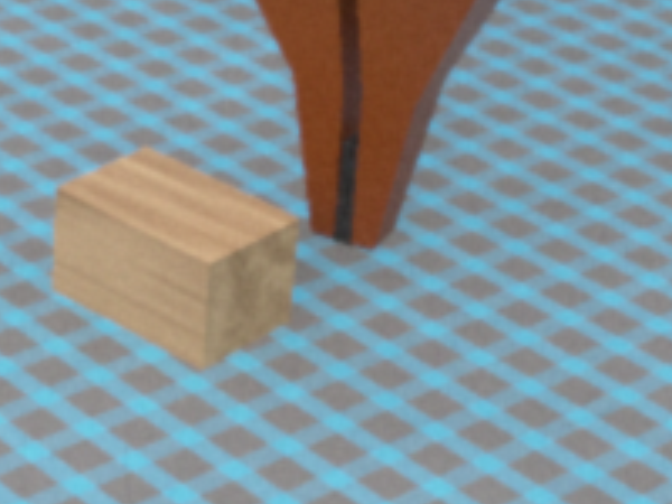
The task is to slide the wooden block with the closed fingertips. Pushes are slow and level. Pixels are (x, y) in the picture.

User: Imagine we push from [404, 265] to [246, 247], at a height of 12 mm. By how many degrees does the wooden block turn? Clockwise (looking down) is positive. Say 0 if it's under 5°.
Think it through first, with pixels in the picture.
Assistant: In the picture, it goes mostly left.
The center of mass is at [173, 255]. Projected to the push's height, it's at [174, 239].
The push's line passes through the center of mass.
Pushing left, through the center of mass, slides it with almost no turn.
Answer: 0
